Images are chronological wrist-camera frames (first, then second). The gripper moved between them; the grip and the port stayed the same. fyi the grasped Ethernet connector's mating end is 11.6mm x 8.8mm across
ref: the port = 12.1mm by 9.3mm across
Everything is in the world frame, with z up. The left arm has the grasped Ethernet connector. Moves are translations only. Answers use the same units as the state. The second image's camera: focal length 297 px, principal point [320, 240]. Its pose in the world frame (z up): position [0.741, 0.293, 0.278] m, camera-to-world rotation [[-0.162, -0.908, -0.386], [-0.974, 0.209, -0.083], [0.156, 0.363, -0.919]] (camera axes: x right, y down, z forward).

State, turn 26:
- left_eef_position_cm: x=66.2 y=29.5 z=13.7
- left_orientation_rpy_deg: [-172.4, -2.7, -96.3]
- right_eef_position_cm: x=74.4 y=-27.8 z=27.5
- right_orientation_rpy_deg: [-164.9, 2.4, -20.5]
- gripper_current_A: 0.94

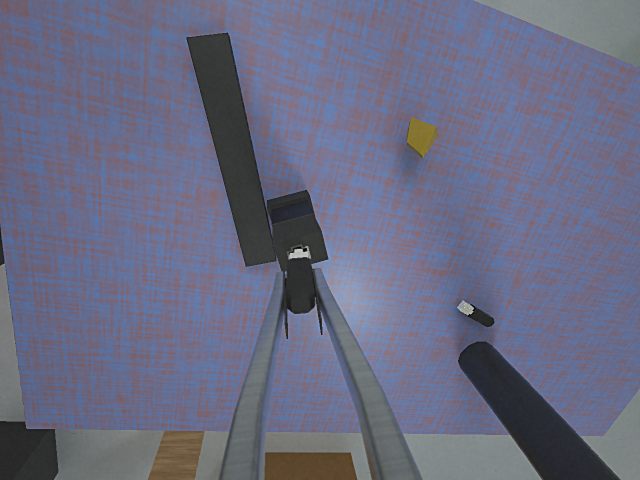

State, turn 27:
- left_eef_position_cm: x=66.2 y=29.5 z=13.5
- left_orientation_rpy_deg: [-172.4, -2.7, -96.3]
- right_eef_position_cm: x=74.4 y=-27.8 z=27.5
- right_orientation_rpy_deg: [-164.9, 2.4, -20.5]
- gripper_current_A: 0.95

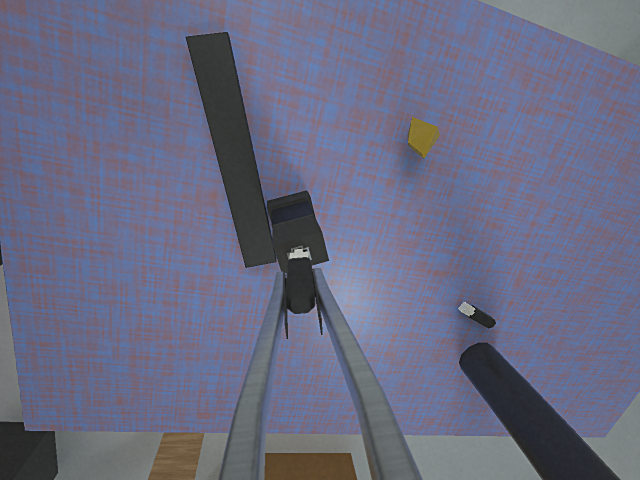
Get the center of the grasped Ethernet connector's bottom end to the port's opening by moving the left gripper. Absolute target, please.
x=66.2 y=29.5 z=13.4

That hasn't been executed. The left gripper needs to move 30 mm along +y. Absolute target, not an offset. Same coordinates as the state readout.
x=66.2 y=32.5 z=13.5

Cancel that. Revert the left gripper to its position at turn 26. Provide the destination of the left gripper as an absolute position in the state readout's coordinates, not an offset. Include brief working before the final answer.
Now at x=66.2 y=29.5 z=13.5
Move by x=0.0 y=0.0 z=0.2
x: 66.2 + 0.0 = 66.2
y: 29.5 + 0.0 = 29.5
z: 13.5 + 0.2 = 13.7
Answer: x=66.2 y=29.5 z=13.7
